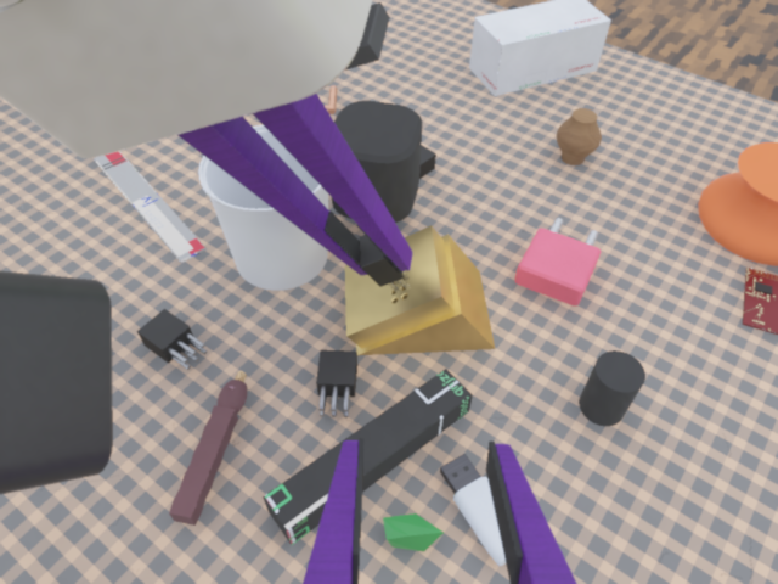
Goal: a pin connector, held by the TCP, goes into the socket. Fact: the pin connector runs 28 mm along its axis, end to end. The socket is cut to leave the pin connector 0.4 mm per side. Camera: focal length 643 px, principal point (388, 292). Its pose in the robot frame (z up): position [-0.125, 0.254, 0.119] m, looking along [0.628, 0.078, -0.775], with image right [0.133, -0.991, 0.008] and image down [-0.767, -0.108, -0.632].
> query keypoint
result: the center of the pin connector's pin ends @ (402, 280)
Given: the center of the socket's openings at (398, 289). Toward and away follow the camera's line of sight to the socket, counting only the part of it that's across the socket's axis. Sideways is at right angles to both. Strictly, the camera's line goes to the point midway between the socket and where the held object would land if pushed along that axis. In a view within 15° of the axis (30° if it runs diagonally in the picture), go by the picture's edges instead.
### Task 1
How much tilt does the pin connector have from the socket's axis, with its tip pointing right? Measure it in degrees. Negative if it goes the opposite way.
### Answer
-1
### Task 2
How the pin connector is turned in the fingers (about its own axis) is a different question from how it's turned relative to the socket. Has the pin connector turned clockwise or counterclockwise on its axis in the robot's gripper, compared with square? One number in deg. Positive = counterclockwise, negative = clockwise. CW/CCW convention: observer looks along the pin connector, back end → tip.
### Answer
16
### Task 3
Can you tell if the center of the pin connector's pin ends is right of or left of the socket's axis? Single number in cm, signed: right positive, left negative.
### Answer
0.39
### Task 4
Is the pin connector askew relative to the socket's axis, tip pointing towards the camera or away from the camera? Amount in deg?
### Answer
5° away
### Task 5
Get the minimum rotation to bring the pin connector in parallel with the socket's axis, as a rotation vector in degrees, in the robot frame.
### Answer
[-4, 3, -2]
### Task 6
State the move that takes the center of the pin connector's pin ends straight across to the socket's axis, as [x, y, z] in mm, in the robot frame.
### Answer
[-3.9, 1.3, -1.3]
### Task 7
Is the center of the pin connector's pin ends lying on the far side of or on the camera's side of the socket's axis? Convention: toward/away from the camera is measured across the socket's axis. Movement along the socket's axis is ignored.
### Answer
far side
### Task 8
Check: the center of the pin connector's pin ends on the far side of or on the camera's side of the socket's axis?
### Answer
far side
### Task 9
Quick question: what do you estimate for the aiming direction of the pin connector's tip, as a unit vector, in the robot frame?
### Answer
[0.17, -0.46, -0.87]
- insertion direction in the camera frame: [0.52, 0.51, 0.68]
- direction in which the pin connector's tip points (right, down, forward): [0.47, 0.47, 0.75]
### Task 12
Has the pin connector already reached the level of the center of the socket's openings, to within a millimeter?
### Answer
yes
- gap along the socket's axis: 0.08 cm
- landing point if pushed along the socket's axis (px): (403, 281)
